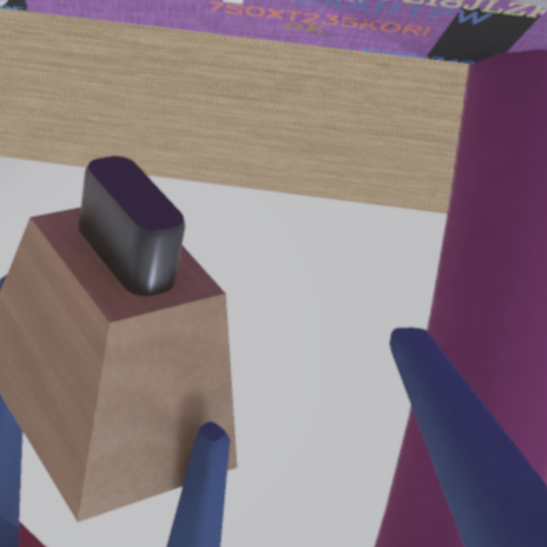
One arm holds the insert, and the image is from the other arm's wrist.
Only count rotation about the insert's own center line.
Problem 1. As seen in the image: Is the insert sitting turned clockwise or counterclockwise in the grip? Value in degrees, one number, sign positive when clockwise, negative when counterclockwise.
+16
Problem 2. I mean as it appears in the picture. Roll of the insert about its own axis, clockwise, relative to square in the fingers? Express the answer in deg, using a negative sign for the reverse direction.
+16
